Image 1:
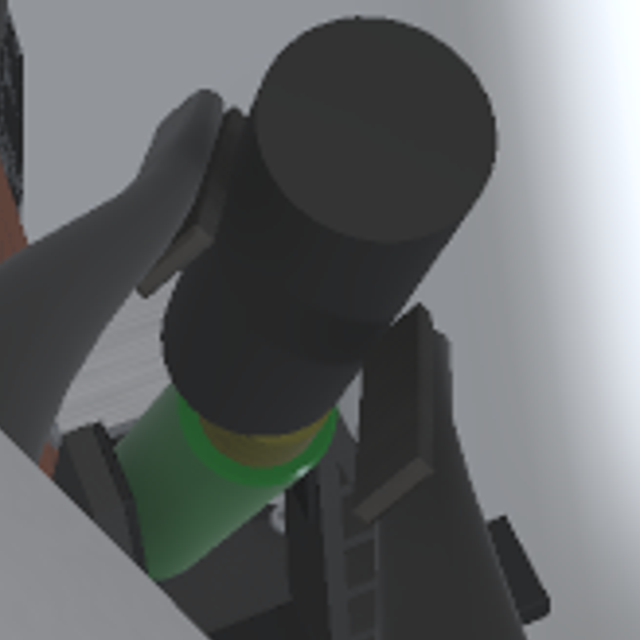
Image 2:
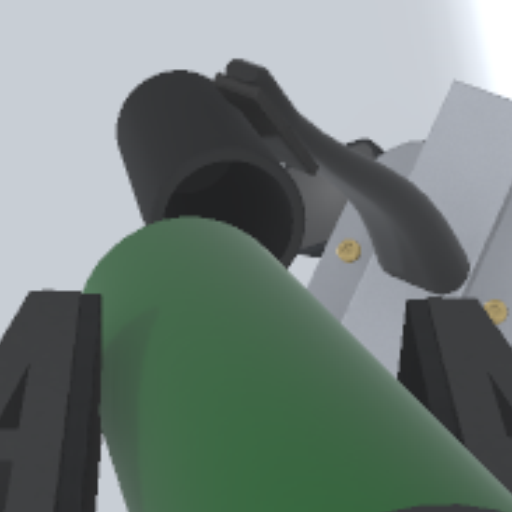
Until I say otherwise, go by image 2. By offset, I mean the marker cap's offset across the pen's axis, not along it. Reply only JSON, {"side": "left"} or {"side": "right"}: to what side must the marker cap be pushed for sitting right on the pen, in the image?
{"side": "left"}

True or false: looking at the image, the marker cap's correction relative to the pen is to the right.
False

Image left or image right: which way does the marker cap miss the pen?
Image right

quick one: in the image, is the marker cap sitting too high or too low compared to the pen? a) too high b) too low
b

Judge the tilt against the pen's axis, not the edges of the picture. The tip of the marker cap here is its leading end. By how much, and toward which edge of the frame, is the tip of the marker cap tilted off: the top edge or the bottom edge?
5° toward the bottom edge

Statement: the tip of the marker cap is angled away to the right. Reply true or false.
false

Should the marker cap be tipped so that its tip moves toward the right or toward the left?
Its tip should move toward the right.
